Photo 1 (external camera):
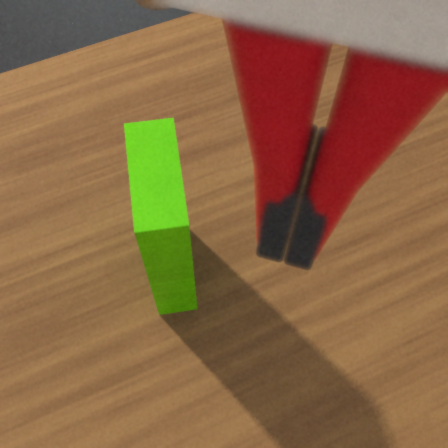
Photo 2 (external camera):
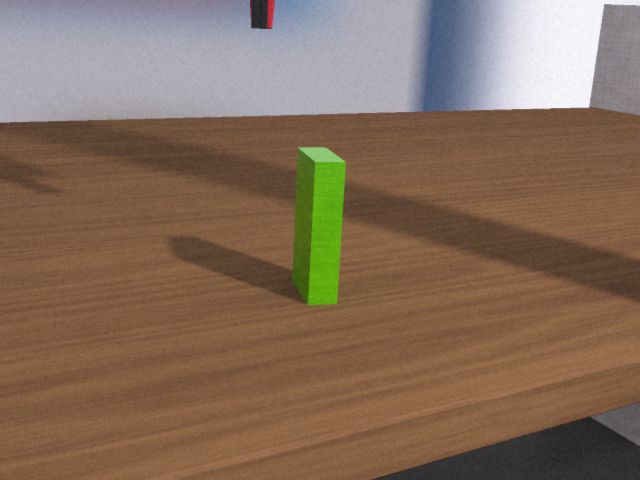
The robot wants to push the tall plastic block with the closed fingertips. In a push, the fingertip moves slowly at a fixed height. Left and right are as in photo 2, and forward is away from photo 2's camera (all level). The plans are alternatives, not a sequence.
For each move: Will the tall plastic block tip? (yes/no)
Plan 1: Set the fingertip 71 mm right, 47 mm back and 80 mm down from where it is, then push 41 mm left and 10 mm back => yes
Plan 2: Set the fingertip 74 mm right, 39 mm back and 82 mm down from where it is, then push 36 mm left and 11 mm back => yes
